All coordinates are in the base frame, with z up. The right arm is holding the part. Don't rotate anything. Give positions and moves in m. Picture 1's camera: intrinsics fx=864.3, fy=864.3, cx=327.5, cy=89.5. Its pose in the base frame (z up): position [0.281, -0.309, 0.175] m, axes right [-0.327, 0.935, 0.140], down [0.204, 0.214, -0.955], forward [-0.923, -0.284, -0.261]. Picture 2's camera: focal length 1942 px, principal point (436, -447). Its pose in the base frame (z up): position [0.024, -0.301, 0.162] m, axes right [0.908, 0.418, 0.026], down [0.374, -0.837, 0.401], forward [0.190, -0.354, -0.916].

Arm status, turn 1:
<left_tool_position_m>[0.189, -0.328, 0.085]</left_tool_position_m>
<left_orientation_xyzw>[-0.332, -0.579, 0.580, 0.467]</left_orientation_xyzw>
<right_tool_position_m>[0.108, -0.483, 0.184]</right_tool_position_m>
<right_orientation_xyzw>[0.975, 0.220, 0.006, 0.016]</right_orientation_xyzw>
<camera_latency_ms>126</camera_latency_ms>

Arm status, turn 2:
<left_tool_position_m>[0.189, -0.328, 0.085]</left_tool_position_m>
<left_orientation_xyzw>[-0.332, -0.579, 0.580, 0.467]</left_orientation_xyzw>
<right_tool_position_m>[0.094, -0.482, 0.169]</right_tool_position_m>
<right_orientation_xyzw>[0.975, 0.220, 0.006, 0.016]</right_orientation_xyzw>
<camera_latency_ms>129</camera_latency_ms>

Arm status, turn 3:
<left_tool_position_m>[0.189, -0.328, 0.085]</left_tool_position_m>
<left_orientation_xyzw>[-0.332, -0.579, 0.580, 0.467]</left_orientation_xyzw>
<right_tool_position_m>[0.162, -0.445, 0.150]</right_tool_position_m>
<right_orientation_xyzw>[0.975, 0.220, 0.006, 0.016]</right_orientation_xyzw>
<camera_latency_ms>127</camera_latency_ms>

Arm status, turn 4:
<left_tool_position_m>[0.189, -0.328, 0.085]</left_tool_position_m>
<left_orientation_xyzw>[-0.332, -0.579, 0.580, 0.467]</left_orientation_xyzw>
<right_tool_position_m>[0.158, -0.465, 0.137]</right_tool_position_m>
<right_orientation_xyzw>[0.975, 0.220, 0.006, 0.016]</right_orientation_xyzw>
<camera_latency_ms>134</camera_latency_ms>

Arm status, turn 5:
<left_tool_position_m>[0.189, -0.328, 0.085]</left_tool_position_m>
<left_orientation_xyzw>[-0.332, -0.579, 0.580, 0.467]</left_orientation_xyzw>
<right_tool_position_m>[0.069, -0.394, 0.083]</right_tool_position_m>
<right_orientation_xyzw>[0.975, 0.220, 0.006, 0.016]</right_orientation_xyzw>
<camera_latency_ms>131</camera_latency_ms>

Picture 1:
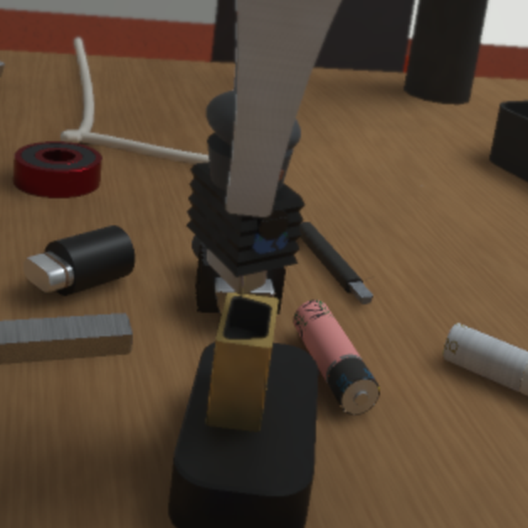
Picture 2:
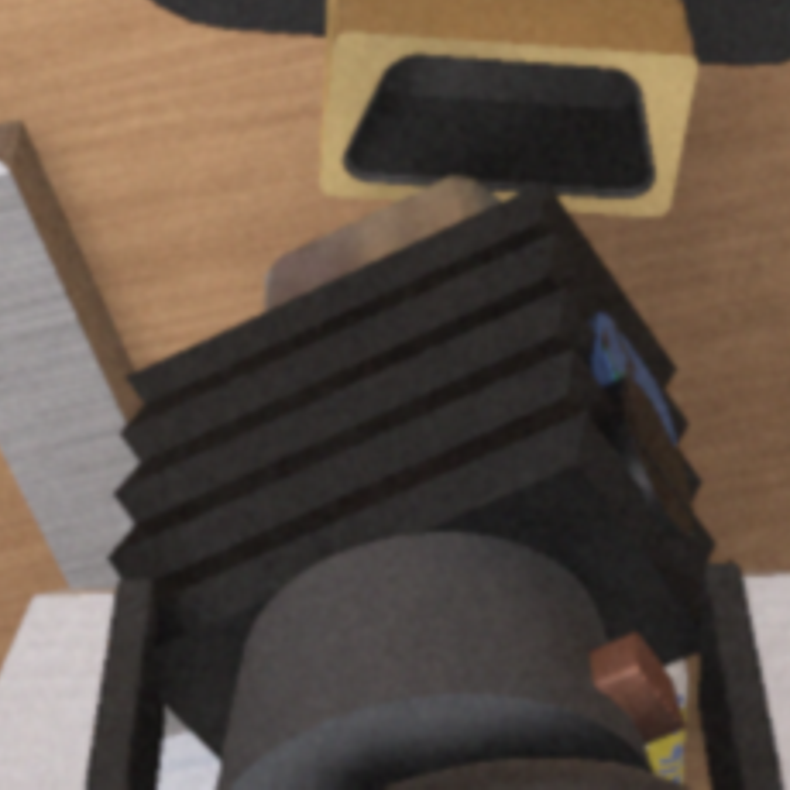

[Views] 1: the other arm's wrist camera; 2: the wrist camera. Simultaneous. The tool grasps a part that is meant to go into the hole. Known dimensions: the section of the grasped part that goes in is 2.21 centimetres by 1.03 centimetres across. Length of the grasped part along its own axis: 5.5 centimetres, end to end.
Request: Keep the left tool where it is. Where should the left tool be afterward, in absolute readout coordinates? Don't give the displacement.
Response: [0.189, -0.328, 0.085]

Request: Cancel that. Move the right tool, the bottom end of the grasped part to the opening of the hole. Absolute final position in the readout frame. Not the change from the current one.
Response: [0.075, -0.387, 0.074]

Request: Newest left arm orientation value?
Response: [-0.332, -0.579, 0.580, 0.467]
